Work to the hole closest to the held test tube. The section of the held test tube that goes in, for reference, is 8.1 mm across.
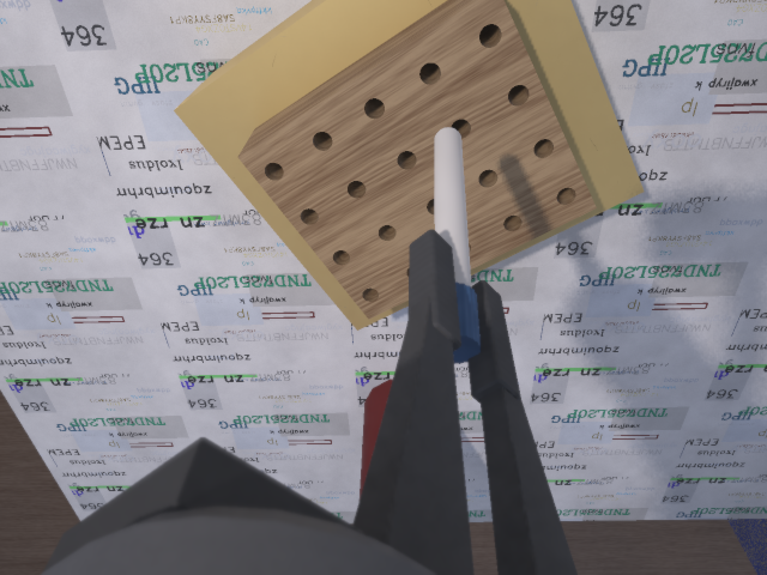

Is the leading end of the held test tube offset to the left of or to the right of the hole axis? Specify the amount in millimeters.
0.6 mm right
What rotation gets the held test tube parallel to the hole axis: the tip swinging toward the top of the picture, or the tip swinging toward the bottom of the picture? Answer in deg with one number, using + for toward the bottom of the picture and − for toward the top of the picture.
13
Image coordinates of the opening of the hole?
(430, 73)
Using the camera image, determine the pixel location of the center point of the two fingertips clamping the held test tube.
(456, 271)
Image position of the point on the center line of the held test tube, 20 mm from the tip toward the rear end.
(449, 178)
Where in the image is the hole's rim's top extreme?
(430, 62)
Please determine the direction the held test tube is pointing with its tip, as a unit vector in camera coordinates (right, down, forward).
[0.06, -0.74, 0.67]
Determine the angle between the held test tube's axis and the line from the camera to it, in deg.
33
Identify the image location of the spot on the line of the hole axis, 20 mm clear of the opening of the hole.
(433, 87)
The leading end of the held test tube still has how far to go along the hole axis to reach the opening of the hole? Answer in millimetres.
Can't tell exactly when looking along the axis: probably 58 to 84 mm. A look from the side would settle it.
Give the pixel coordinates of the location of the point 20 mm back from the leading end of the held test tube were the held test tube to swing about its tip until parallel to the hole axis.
(454, 164)
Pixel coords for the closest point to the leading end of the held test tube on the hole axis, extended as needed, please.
(445, 139)
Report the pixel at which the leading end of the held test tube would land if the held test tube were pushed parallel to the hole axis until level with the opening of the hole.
(431, 72)
